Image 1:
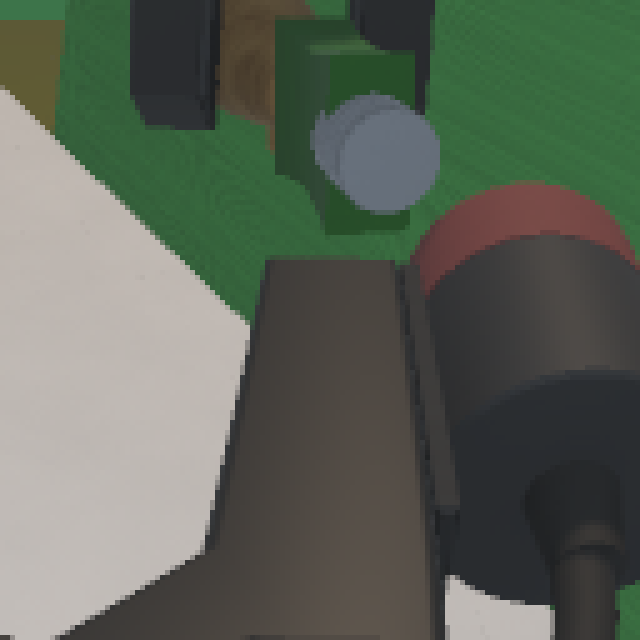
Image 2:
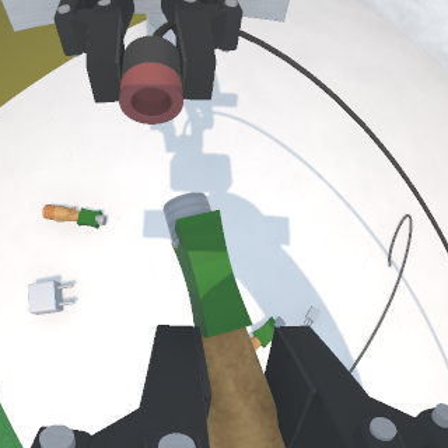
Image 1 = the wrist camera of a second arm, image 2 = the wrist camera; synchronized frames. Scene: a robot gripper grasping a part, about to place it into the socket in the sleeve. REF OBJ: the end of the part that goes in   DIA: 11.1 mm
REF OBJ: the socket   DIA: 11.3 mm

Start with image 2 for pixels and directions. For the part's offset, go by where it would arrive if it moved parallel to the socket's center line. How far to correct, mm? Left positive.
8.2 mm

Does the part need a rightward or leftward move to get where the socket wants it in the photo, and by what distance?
Leftward, 8.2 mm

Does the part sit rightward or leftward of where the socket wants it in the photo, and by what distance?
Rightward, 8.2 mm

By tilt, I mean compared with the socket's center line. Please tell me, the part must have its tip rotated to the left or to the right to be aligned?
To the right.

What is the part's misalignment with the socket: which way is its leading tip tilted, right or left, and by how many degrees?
Left, 15 degrees

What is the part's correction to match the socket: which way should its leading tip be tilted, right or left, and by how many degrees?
Right, 15 degrees

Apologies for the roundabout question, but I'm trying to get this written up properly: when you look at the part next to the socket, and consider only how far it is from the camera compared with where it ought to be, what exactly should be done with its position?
Move it closer to the camera

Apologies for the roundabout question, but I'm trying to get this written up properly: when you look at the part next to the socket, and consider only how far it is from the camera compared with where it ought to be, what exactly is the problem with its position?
It's too far from the camera

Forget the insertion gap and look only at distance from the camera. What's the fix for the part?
Move it toward the camera.

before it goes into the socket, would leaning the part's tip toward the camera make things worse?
yes

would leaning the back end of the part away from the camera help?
no
